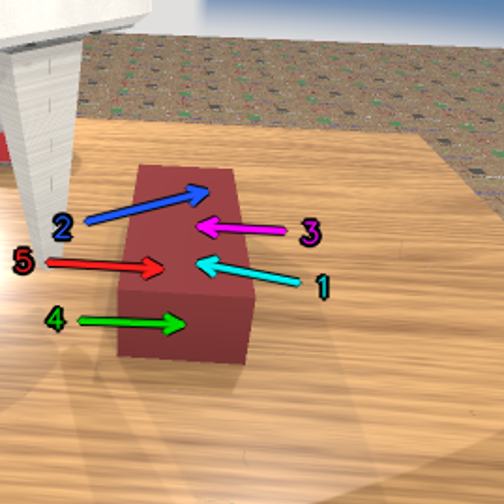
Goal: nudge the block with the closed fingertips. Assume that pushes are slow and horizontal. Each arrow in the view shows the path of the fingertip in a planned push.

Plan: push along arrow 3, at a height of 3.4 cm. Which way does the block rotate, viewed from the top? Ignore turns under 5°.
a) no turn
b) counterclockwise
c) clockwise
a
